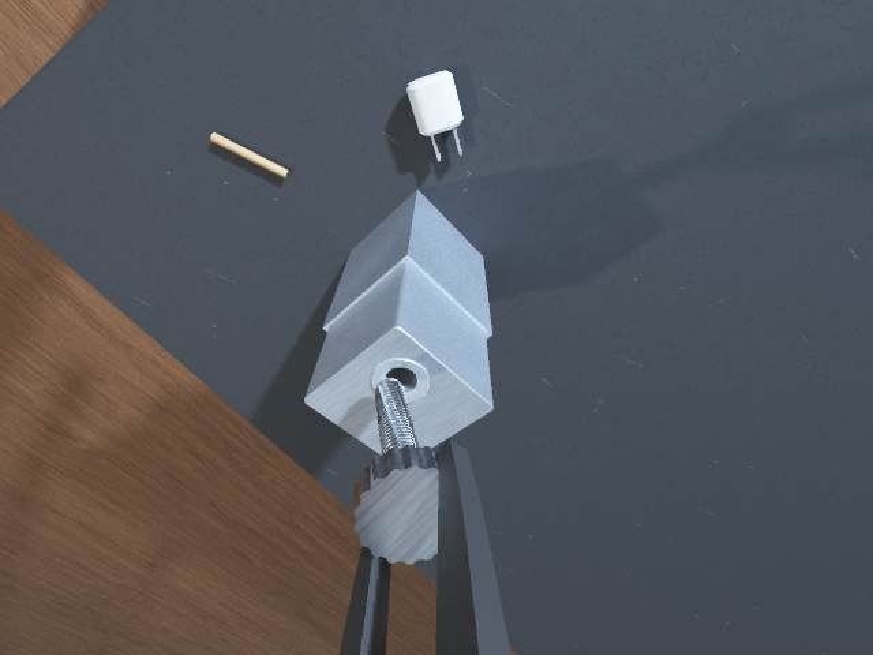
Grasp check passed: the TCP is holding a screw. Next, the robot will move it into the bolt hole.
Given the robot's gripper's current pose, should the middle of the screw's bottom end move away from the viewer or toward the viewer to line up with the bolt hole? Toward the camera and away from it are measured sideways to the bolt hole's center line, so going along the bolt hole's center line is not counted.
away

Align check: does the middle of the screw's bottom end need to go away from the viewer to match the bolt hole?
yes

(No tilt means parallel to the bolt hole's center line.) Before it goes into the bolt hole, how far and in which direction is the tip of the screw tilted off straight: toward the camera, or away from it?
19° away from the camera

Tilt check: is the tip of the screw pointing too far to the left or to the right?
left
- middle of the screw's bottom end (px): (389, 391)
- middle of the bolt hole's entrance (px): (400, 382)
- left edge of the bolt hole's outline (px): (384, 380)
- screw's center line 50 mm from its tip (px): (402, 463)
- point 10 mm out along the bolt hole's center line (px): (398, 399)
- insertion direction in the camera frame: [0.02, -0.57, 0.82]
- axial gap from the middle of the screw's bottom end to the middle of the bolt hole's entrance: 10.3 mm
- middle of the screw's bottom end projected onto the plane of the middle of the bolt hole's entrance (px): (392, 374)
